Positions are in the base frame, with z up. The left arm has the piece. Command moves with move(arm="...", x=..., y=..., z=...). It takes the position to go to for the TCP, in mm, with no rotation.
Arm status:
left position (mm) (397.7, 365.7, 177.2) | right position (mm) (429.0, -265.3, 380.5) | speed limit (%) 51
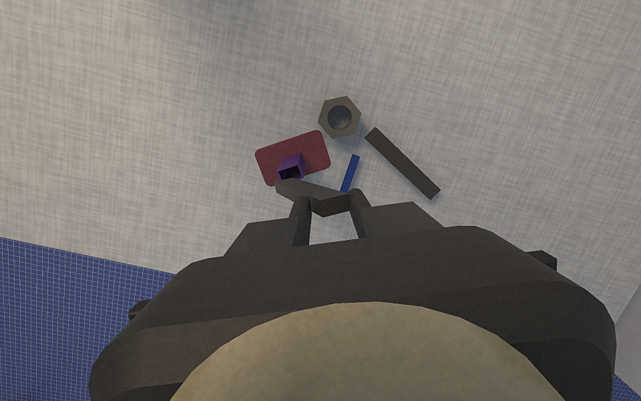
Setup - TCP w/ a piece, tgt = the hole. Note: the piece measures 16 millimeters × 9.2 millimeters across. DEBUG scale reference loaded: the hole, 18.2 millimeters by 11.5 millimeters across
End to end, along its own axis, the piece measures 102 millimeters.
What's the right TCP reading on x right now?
429.0
